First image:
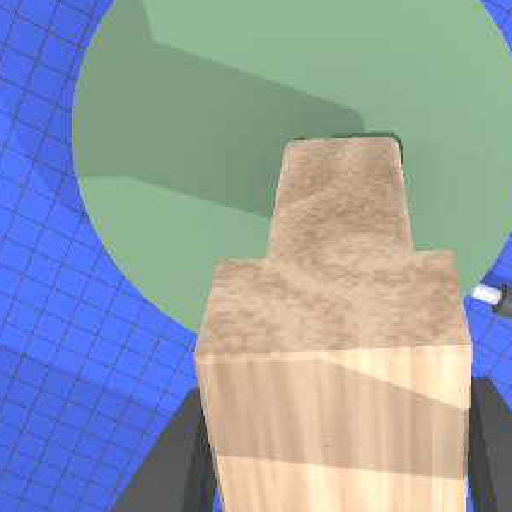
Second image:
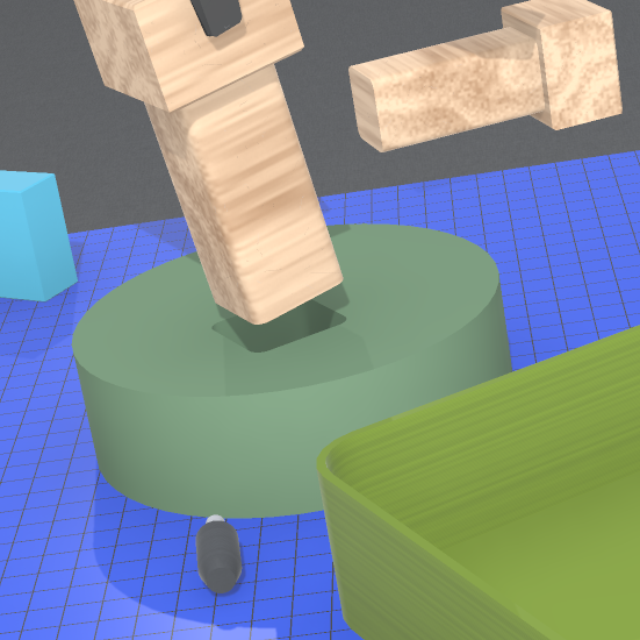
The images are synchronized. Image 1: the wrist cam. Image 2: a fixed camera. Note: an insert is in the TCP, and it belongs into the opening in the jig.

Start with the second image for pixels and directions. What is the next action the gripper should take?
Tilt the insert's rear end 8° right and 3° farther from the camera, pivoting on its leading end. Move the insert 1.7 mm left and 1.9 mm closer to the camera. Then guide it straight in.
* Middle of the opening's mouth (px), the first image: (348,188)
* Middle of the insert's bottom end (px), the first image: (344,190)
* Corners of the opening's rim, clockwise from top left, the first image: (288,136), (401,131), (404,237), (297,242)
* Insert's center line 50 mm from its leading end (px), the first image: (342,285)
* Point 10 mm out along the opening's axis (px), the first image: (347,198)
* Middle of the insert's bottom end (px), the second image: (278,289)
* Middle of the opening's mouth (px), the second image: (278,323)
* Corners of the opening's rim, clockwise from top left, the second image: (206,326), (299,293), (352,319), (256,355)
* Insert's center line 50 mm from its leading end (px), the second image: (228,141)
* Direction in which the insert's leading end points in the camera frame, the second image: [0.29, 0.85, 0.43]
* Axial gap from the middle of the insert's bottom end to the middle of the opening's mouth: 9.9 mm
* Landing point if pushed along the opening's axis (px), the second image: (283,319)
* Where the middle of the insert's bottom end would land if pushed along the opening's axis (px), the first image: (344,180)

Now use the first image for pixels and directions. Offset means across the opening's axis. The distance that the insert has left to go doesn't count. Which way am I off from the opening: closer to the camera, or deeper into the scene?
Closer to the camera.

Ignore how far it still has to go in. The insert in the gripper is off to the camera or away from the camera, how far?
To the camera, 2.3 mm.
